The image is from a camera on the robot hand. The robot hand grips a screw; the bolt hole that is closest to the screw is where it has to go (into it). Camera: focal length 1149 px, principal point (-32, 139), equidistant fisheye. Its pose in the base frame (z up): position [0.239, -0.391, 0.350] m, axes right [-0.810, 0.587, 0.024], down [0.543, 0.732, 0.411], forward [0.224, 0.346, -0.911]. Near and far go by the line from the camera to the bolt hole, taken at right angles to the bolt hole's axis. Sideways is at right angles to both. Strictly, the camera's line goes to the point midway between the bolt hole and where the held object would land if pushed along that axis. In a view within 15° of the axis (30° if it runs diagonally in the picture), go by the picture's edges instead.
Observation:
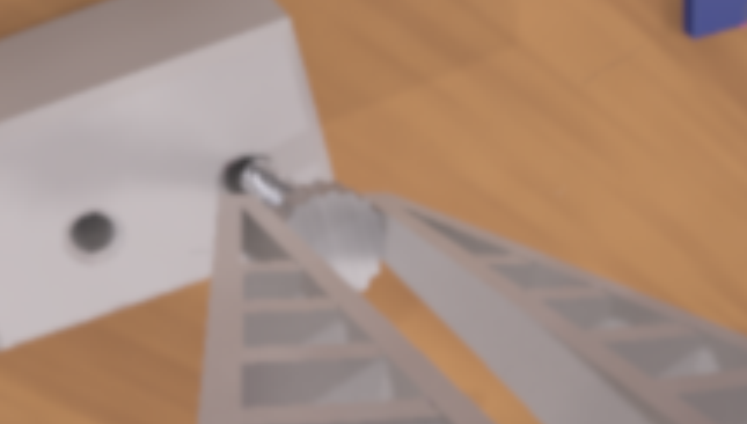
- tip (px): (260, 177)
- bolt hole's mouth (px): (248, 181)
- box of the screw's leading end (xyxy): [241, 159, 278, 196]
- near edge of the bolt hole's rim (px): (238, 163)
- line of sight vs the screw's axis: 21°
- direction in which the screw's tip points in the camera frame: [-0.01, -0.21, 0.98]
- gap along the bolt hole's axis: 1.3 mm
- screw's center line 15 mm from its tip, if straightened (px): (292, 236)
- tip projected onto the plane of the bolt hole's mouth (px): (257, 173)
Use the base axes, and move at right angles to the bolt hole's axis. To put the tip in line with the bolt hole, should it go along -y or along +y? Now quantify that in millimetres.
0.2 mm +y
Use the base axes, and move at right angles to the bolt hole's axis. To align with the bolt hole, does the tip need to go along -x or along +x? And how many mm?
1.6 mm +x
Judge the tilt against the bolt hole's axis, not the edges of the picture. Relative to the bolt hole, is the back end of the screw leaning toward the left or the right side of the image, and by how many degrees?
Toward the right side, 6 degrees
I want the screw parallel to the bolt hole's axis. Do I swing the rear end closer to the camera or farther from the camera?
farther
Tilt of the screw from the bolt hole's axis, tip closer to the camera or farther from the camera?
farther
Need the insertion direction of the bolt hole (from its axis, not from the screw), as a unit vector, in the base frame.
[0.00, 0.00, -1.00]
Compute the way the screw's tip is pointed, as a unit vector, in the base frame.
[0.11, 0.18, -0.98]
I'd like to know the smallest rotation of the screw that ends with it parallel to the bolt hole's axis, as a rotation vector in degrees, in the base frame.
[-10, 6, 0]
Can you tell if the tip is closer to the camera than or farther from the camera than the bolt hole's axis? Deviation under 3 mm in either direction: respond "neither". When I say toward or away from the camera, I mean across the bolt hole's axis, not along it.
neither
